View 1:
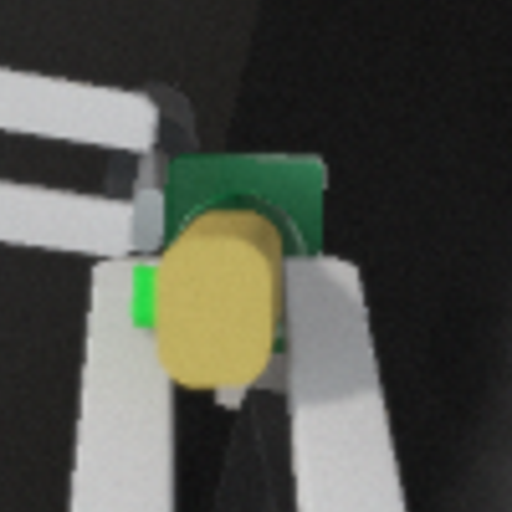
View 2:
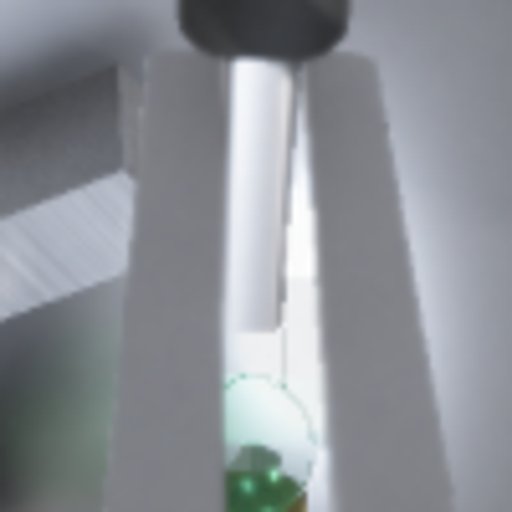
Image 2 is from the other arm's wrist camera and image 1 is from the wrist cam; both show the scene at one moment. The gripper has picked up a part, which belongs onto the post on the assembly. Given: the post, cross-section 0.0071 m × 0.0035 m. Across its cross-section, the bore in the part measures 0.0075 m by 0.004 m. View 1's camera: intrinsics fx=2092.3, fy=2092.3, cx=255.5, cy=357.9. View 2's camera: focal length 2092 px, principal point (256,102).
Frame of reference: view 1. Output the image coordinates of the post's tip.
(148,220)
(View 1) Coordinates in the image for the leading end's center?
(248,246)
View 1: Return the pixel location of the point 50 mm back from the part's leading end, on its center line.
(217,305)
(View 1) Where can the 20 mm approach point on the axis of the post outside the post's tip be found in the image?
(145,250)
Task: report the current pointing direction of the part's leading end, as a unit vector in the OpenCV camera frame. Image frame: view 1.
[0.05, -0.15, 0.99]
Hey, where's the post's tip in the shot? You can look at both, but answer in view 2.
(248,318)
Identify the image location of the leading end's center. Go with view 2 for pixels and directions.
(250,320)
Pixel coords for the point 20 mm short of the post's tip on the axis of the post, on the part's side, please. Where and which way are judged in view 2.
(242,441)
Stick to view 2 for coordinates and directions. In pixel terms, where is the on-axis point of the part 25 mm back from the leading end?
(255,478)
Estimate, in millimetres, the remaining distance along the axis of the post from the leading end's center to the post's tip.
12.5 mm
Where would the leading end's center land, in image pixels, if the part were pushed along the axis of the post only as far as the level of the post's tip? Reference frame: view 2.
(254,241)
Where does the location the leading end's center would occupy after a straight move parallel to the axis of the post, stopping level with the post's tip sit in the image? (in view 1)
(244,227)
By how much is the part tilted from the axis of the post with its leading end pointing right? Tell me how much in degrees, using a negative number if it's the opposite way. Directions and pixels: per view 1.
5
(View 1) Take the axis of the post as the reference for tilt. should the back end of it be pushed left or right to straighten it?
right
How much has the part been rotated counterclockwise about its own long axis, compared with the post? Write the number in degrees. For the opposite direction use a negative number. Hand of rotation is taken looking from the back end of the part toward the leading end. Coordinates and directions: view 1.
7
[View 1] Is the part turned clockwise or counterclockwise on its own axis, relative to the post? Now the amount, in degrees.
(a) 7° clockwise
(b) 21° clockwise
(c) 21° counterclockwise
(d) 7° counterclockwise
d
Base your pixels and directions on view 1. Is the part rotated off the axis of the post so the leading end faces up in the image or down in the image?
down
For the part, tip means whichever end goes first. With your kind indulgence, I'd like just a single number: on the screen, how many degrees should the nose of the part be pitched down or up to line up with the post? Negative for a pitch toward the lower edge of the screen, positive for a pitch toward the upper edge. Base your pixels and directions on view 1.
+4°
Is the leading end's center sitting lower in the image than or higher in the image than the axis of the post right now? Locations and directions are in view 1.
lower
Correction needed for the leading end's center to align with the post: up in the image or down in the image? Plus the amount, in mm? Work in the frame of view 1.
up, 0.8 mm
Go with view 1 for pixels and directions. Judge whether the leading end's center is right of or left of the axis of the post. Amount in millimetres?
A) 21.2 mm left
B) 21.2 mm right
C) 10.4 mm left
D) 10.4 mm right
D
